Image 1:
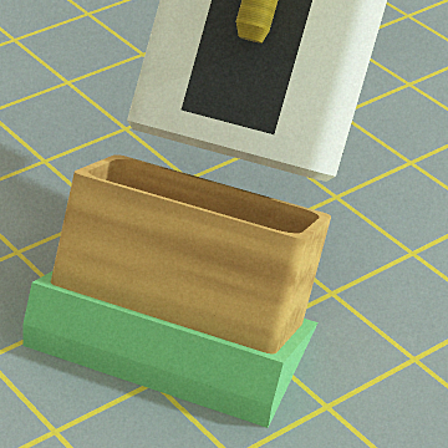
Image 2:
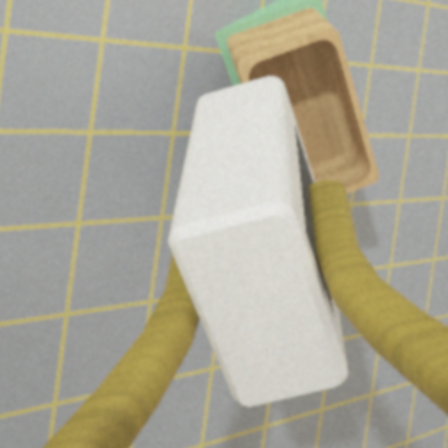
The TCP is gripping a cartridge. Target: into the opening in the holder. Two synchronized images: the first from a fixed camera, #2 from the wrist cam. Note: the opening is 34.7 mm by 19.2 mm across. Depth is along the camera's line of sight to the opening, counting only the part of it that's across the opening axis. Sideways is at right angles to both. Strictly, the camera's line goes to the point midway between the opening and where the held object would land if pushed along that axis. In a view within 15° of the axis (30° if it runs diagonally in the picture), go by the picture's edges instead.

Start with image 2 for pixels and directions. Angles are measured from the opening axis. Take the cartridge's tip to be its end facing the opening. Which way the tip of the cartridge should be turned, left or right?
It should be turned to the left.
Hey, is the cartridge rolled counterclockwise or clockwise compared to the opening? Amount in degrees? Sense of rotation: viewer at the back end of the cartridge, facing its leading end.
0°
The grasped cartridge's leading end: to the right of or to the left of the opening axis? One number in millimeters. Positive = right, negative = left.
-12.1
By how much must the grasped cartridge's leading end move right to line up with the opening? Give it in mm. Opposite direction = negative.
+12.1
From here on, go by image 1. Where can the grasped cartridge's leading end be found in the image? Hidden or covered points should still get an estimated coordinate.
(229, 155)
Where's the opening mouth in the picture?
(204, 194)
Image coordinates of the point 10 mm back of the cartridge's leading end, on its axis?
(246, 96)
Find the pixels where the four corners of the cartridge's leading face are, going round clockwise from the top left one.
(130, 128), (154, 134), (327, 181), (313, 179)
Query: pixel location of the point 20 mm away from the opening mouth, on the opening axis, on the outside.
(234, 69)
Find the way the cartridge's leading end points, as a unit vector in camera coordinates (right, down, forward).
[-0.26, 0.96, 0.11]
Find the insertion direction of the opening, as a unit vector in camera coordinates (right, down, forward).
[-0.20, 0.94, 0.28]
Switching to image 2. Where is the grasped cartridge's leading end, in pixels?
(261, 155)
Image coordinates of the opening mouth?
(312, 124)
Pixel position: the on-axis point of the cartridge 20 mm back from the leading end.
(261, 213)
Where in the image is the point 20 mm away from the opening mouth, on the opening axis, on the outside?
(339, 169)
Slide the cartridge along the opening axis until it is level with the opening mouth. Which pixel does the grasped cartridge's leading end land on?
(257, 145)
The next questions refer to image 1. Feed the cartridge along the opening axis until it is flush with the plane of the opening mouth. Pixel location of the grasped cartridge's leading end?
(223, 182)
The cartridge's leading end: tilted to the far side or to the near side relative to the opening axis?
Near side
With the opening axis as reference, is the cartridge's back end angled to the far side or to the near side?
Far side
